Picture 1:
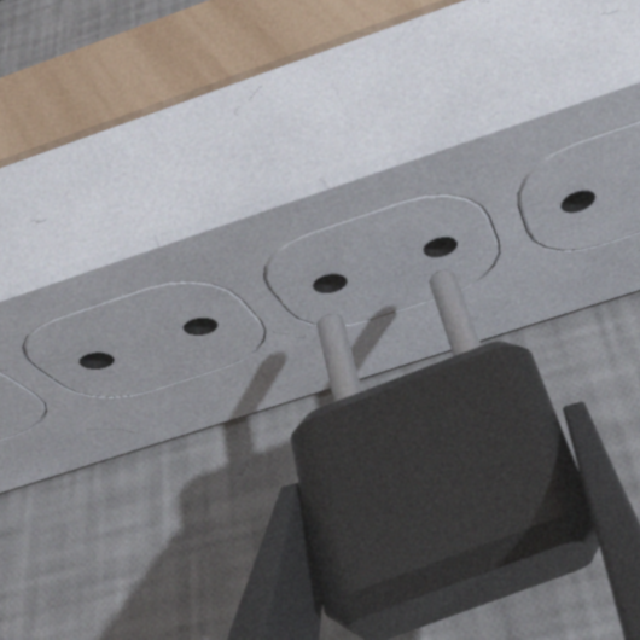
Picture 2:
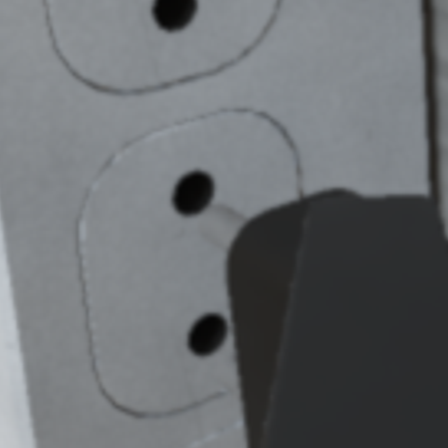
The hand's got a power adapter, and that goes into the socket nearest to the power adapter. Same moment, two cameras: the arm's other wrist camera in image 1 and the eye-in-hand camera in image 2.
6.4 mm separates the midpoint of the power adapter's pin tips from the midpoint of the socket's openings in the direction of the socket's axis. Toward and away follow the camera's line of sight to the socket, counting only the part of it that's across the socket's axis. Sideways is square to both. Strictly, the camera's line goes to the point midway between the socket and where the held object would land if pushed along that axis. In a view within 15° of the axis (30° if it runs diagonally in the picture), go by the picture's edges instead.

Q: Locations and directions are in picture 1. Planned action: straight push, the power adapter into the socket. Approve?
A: Not yet. Tilt the power adapter's back end 4° left, pivoting on its tip. Shift the power adapter 1.1 mm right and 0.6 mm to the far side. Then push it straight in.
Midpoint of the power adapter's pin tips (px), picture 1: [385, 298]
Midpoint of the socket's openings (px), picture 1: [384, 265]
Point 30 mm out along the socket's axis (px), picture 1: [423, 437]
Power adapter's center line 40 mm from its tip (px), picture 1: [458, 544]
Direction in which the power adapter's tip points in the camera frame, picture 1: [-0.25, -0.75, 0.62]
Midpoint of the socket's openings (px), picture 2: [200, 265]
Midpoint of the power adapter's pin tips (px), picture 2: [222, 296]
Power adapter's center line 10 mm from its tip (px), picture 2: [266, 327]
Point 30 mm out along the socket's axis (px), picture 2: [345, 378]
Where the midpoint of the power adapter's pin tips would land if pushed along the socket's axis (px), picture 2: [195, 274]
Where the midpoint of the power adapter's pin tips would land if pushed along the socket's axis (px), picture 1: [377, 264]
